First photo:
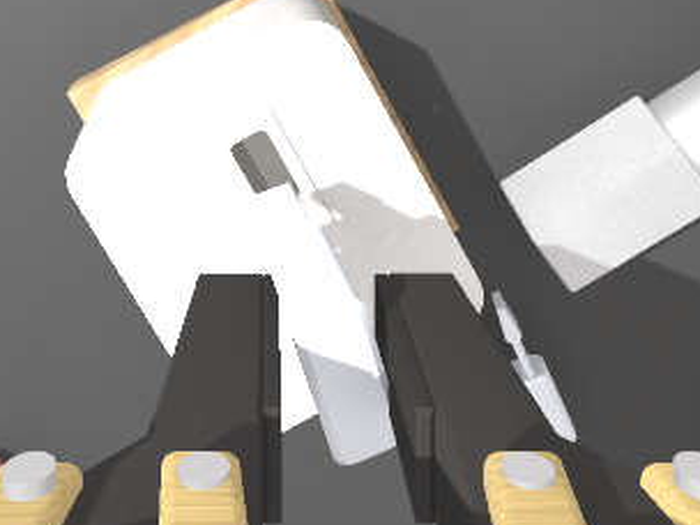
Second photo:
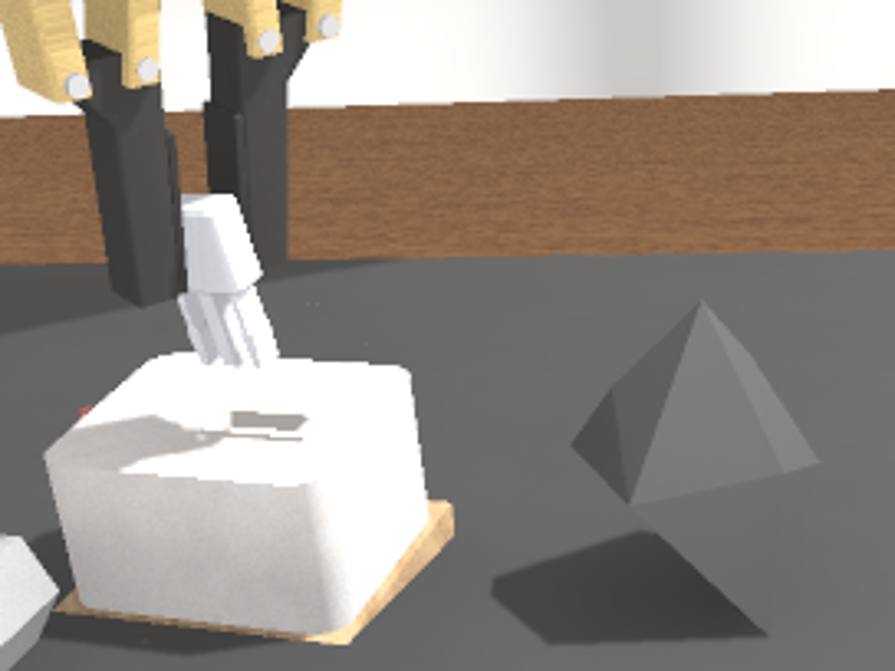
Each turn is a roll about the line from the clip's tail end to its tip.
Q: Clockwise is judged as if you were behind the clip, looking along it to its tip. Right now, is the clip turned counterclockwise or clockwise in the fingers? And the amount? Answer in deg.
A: Counterclockwise, 17°
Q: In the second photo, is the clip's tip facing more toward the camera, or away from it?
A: Away
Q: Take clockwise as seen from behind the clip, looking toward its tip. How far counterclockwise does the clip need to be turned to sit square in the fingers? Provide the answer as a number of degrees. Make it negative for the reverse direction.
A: -17
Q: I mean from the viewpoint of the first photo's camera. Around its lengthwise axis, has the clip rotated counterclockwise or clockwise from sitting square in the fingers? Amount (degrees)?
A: Counterclockwise, 17°
